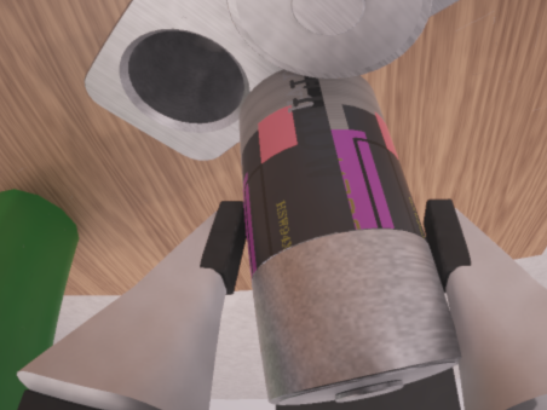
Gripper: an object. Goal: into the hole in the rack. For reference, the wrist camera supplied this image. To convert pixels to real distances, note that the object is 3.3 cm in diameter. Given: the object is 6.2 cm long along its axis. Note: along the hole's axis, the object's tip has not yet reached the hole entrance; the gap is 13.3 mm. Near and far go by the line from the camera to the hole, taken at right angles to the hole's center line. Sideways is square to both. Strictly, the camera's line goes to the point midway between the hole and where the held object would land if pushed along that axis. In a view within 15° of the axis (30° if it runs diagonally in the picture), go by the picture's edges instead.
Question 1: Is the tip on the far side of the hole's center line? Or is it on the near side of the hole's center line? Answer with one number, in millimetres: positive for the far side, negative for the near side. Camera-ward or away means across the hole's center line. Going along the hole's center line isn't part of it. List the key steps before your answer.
Tip at x=308, y=117, hole at x=182, y=86
Gap along the axis ≈ 13.3 mm
Pushed straight in, it lands at x=313, y=80
Its miss has a component of 40.3 px to the near side
Scale that way ≈ 2.74 px/mm
Offset = 40.3 / 2.74 = 14.7 mm
Answer: -14.7
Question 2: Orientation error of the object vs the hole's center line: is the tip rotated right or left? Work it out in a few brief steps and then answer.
Tip at x=308, y=117
50 mm back along its center line: x=354, y=326
If it were straight, that would be at x=289, y=331
The difference has a component of 57.5 px right
At about 5.52 px/mm, that's 57.5 / 5.52 = 10.4 mm
Its back end leans asin(10.4 / 50) = 12° that way, so its tip points left
Answer: Left
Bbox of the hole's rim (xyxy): [125, 35, 242, 128]
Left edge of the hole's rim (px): x=125, y=72
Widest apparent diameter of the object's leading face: 138 px
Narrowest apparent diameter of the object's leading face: 97 px
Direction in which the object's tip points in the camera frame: [-0.21, -0.82, 0.54]
